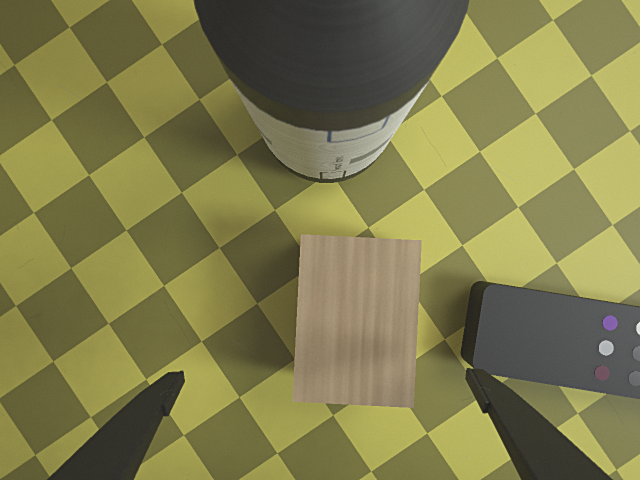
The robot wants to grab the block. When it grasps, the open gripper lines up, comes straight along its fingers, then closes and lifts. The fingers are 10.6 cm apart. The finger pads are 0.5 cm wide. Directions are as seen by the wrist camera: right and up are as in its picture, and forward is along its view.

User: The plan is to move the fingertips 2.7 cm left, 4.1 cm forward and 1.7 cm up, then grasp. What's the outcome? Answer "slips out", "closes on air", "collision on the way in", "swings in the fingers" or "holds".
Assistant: collision on the way in
